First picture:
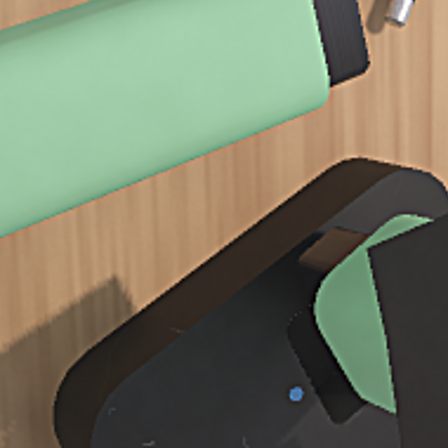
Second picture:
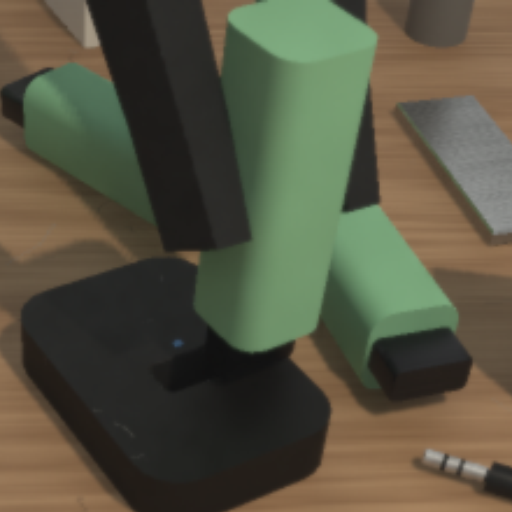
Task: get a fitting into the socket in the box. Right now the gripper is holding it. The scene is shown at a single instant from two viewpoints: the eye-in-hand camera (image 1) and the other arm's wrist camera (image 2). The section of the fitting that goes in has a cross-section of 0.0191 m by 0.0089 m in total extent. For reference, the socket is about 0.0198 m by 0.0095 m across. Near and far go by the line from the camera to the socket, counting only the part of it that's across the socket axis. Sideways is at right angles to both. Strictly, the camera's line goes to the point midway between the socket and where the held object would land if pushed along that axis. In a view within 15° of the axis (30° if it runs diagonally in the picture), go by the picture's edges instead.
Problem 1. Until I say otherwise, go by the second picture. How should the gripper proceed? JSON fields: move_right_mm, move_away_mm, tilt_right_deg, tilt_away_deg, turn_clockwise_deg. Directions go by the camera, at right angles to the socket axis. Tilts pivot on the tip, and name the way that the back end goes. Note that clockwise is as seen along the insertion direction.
{"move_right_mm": -10.6, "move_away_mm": -1.7, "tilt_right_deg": -2, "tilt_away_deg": -1, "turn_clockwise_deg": 3}
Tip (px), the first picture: (343, 292)
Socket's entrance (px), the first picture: (335, 360)
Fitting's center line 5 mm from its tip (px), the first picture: (364, 299)
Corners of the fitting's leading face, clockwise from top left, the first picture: (293, 261), (336, 224), (390, 321), (351, 359)
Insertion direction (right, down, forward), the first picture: [-0.51, -0.15, 0.85]
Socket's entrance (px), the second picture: (197, 365)
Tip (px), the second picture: (248, 357)
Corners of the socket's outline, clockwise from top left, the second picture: (146, 366), (224, 339), (248, 364), (169, 393)
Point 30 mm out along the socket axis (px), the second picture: (207, 246)
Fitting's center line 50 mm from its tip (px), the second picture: (283, 141)
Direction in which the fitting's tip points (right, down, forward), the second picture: [-0.08, 0.66, 0.74]
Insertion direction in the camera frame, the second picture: [-0.04, 0.65, 0.75]
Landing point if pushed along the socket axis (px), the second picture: (247, 365)
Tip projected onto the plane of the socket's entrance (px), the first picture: (334, 289)
